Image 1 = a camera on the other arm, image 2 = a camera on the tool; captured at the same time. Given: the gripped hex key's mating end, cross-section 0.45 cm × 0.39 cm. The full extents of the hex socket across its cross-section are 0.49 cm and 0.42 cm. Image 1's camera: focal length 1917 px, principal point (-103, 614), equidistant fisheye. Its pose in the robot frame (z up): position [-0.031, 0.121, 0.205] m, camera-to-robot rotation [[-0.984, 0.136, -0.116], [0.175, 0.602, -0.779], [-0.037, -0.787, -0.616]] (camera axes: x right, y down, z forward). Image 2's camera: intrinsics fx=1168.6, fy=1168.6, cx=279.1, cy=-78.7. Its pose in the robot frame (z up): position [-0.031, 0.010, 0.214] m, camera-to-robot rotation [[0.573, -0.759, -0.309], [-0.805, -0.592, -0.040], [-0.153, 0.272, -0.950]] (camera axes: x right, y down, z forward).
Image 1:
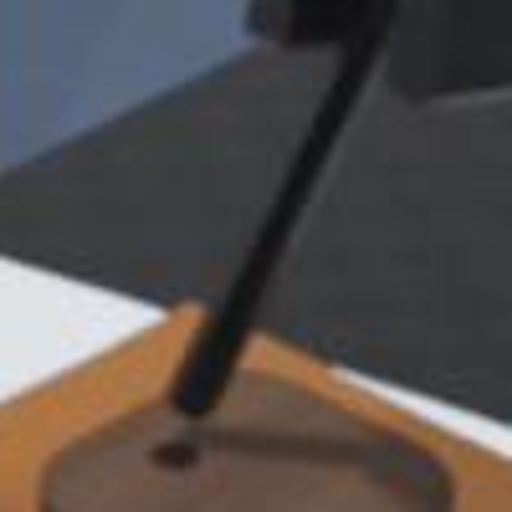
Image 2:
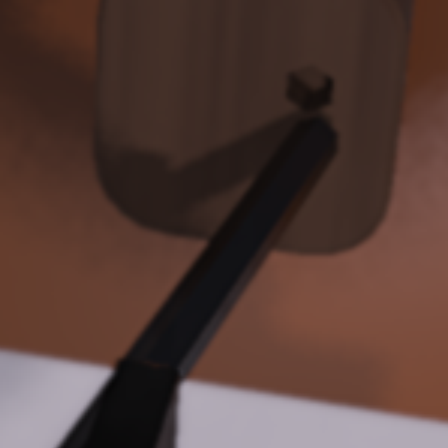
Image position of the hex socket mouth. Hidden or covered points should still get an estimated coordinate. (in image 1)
(174, 455)

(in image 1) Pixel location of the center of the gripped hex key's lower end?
(186, 407)

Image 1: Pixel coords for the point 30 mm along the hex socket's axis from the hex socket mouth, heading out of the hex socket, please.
(190, 121)

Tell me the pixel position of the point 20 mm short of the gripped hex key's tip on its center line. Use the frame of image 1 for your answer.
(285, 210)

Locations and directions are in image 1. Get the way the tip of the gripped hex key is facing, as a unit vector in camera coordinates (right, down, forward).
[-0.30, 0.71, 0.64]

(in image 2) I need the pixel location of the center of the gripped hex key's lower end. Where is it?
(319, 134)

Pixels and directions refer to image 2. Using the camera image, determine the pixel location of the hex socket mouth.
(309, 89)

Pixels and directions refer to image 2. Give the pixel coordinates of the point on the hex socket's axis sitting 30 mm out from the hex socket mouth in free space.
(251, 274)

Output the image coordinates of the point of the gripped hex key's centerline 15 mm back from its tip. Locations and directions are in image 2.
(242, 243)

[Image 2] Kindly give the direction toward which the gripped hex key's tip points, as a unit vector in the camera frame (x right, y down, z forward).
[0.43, -0.42, 0.80]

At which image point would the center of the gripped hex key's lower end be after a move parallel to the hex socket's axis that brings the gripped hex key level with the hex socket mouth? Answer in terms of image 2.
(323, 120)

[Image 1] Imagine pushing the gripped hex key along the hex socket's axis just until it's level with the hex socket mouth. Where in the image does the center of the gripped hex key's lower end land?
(185, 435)

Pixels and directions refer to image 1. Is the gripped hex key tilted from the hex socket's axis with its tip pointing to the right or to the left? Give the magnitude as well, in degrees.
left, 20 degrees

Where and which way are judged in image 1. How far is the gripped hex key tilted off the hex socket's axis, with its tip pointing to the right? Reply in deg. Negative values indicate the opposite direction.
-20

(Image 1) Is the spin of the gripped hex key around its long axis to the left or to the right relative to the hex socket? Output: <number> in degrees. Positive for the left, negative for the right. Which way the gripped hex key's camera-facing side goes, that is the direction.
2

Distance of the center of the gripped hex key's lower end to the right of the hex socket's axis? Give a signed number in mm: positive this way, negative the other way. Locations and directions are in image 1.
0.8

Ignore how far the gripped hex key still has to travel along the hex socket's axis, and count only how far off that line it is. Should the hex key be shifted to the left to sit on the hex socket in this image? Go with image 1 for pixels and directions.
Yes

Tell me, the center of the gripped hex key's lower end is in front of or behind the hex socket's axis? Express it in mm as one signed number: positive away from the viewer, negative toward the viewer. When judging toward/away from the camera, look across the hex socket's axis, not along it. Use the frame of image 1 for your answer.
3.2
